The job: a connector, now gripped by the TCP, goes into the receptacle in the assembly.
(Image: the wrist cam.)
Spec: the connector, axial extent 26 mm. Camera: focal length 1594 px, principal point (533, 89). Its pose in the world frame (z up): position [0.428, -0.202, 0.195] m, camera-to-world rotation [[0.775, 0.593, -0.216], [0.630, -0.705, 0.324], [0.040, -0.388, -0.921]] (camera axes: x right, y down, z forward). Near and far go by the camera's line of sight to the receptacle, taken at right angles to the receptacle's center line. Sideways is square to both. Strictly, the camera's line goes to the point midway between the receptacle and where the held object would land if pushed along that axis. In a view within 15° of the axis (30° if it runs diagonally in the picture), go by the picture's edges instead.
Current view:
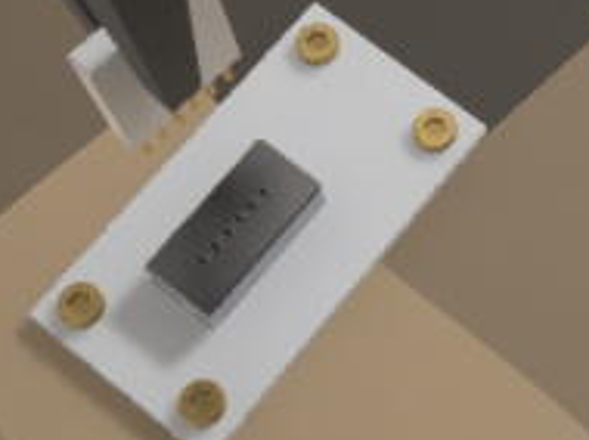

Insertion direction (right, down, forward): [-0.04, 0.39, 0.92]
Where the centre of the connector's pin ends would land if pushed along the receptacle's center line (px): (233, 220)
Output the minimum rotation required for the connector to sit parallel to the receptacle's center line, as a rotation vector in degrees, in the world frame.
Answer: [0, 3, 0]
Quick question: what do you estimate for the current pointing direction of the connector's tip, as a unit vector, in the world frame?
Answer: [0.04, 0.01, -1.00]
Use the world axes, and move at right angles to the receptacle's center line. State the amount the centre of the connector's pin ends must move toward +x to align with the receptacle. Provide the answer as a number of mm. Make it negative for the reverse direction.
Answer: 0.5
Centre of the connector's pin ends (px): (188, 114)
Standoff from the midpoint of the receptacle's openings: 39.8 mm
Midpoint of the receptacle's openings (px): (233, 225)
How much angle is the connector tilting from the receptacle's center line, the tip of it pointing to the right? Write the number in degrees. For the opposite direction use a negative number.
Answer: 2
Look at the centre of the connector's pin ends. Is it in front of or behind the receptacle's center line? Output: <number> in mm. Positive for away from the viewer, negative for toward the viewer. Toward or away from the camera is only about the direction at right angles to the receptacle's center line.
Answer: 0.7
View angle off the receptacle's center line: 20 degrees
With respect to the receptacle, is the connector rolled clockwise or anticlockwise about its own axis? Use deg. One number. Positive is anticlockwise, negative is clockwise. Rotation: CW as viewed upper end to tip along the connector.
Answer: -6
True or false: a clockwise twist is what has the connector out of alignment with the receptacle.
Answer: True
